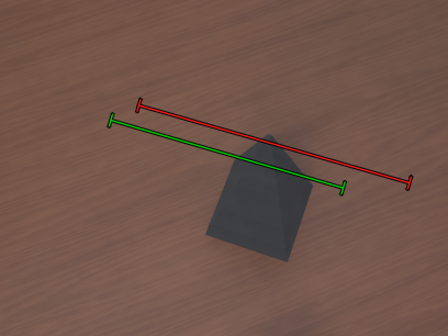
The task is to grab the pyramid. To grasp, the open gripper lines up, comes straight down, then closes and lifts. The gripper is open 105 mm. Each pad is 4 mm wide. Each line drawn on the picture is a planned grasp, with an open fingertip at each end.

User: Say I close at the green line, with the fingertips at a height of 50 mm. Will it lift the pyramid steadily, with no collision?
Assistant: Yes
